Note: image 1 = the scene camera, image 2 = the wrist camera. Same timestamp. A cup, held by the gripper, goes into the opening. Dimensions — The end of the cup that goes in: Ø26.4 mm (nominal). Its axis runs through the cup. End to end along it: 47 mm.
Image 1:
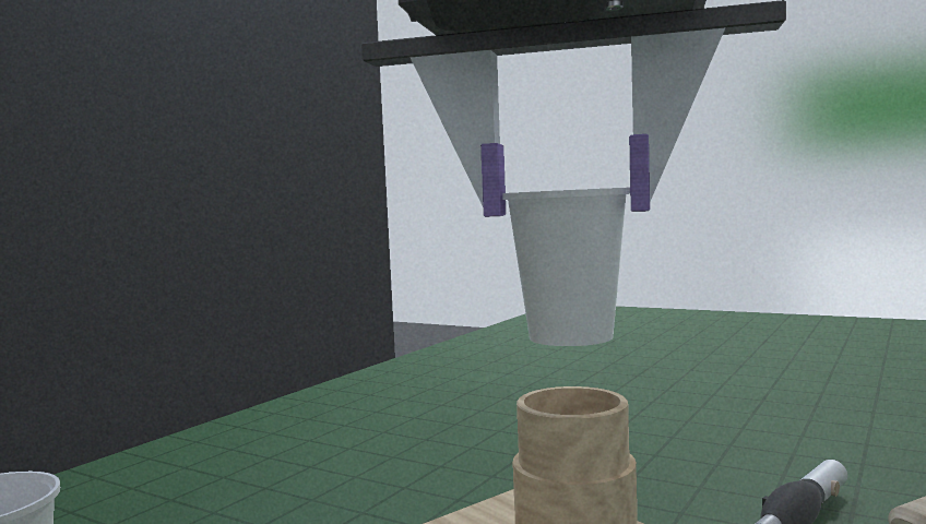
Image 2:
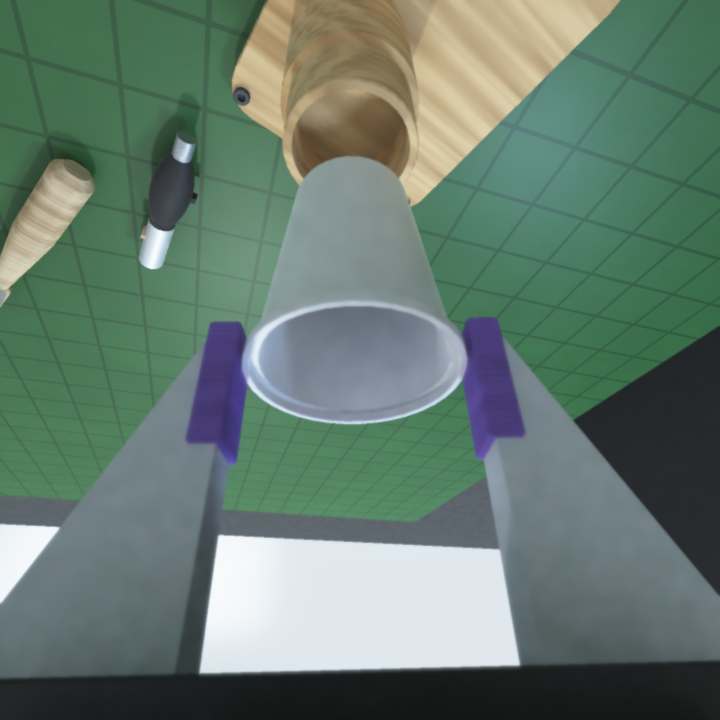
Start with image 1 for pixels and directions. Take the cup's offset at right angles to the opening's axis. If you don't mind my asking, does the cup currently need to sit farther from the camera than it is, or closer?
closer
